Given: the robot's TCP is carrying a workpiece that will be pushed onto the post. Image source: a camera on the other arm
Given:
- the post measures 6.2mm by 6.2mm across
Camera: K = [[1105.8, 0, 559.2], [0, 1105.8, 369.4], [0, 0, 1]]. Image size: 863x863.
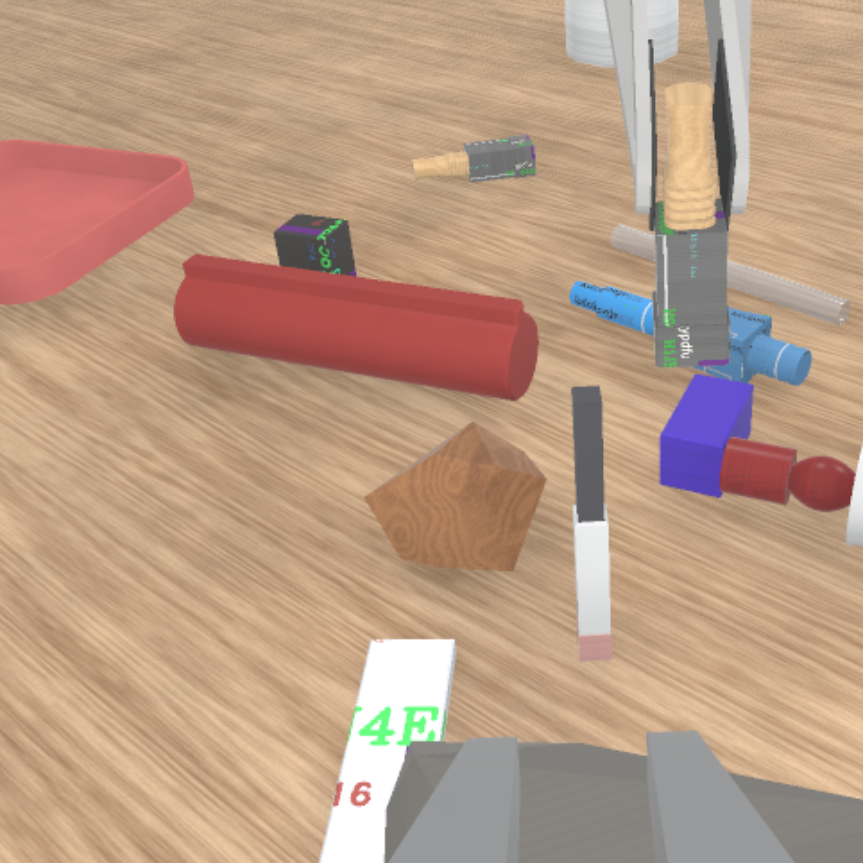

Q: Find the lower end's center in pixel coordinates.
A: (690, 347)
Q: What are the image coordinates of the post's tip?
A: (586, 394)
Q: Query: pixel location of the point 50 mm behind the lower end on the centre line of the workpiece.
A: (688, 134)
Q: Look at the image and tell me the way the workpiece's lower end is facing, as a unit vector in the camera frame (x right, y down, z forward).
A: [0.08, 0.82, 0.56]
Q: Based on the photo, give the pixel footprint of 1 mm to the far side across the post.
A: 2.6
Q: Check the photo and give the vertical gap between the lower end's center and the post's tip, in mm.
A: 4 mm
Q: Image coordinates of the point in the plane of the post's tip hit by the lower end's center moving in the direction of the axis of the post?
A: (690, 362)
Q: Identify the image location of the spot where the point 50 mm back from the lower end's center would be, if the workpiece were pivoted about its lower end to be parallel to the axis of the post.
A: (696, 131)
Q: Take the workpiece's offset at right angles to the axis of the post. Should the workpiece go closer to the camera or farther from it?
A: Closer
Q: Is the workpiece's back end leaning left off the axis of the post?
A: Yes
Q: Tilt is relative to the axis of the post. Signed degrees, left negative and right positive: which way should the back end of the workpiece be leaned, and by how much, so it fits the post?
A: +2°
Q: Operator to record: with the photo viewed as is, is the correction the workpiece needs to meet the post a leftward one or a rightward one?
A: Leftward
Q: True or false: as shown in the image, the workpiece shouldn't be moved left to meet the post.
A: False
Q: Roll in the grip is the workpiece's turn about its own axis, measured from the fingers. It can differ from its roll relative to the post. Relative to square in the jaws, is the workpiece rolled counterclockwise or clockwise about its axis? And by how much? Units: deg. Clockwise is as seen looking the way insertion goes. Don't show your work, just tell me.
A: 0 degrees
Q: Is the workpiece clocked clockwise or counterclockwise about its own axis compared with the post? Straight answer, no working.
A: Clockwise
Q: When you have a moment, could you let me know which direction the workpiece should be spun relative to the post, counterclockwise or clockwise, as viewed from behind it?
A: Counterclockwise
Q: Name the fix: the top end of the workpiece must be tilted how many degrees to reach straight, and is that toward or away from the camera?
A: 2 degrees away from the camera
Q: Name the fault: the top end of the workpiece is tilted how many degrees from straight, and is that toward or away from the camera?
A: 2 degrees toward the camera
